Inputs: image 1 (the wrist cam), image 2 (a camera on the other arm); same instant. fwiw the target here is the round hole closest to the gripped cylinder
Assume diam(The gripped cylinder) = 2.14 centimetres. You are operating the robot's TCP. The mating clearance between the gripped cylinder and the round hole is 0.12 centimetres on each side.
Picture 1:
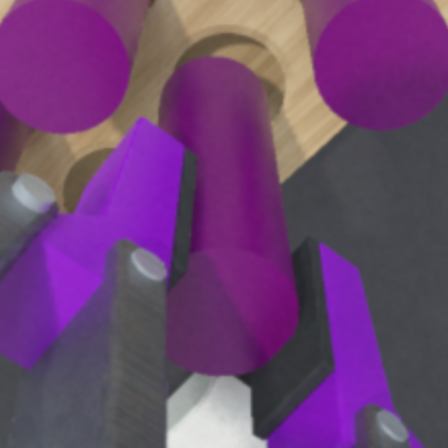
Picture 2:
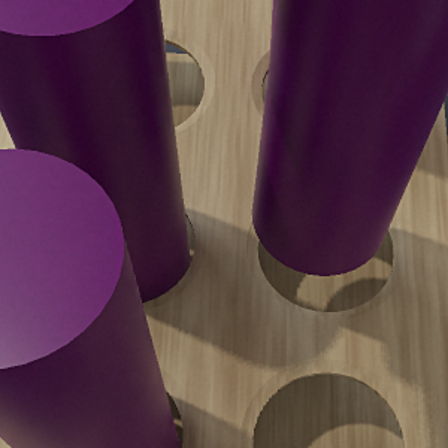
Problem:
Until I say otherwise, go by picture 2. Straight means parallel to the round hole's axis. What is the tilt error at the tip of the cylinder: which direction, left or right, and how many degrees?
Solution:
Left, 2.7°

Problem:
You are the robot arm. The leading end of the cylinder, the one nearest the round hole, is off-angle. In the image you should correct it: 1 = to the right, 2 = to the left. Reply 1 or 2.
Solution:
1

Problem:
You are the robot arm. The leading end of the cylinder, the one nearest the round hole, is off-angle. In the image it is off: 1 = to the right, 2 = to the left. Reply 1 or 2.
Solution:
2

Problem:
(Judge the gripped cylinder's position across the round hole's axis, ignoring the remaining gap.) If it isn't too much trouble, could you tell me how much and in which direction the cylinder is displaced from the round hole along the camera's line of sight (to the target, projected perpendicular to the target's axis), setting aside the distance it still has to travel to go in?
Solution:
1.7 mm toward the camera

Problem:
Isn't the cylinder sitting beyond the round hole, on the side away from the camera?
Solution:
No

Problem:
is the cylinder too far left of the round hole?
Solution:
yes
